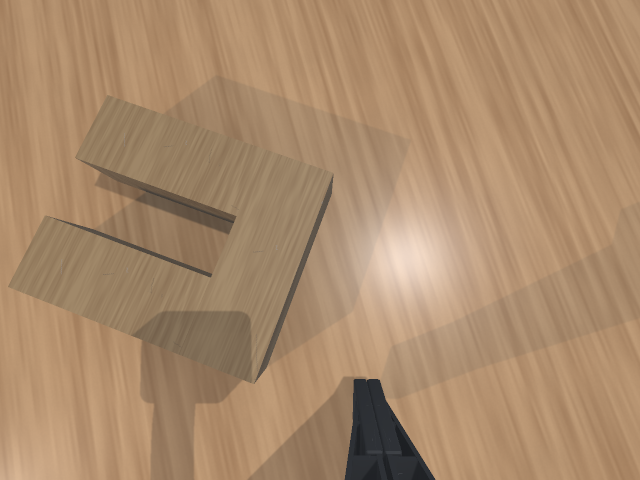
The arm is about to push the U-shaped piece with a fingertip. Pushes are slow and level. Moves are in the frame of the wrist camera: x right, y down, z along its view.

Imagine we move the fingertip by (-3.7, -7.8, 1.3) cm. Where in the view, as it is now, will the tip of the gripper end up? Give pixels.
(278, 209)

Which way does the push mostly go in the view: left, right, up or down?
up

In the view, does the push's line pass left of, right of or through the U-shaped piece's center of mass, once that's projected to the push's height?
Right of it

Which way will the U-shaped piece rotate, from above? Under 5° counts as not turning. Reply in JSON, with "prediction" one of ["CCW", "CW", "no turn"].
{"prediction": "CCW"}

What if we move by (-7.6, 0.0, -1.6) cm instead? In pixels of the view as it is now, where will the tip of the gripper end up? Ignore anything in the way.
(158, 421)

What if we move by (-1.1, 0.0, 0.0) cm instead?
(338, 399)

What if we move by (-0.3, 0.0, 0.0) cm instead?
(359, 399)

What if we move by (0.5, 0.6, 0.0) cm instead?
(377, 413)

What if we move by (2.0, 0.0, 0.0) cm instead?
(415, 399)
